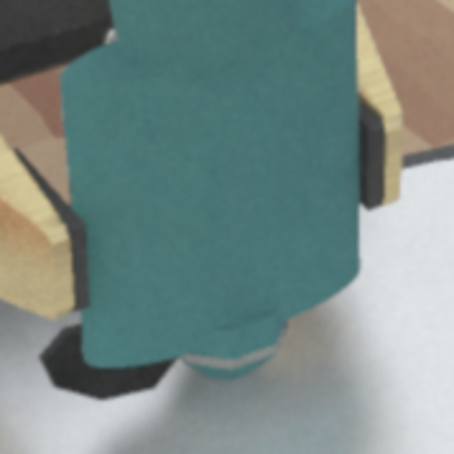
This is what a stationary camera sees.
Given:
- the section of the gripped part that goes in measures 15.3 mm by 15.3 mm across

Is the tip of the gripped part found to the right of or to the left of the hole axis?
right
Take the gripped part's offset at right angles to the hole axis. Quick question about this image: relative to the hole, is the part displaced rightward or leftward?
It's displaced rightward.
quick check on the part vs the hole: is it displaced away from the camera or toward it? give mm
toward the camera, 3 mm
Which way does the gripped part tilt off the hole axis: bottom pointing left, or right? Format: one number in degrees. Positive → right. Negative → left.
1
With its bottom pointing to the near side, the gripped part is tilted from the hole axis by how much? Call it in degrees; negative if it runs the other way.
1
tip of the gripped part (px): (227,365)
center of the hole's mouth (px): (108,357)
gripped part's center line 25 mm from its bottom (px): (219,205)
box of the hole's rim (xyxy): [46, 321, 169, 395]
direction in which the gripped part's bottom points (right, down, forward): [0.07, 0.82, 0.57]
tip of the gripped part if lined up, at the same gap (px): (108,356)
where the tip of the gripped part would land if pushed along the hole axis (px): (227,366)
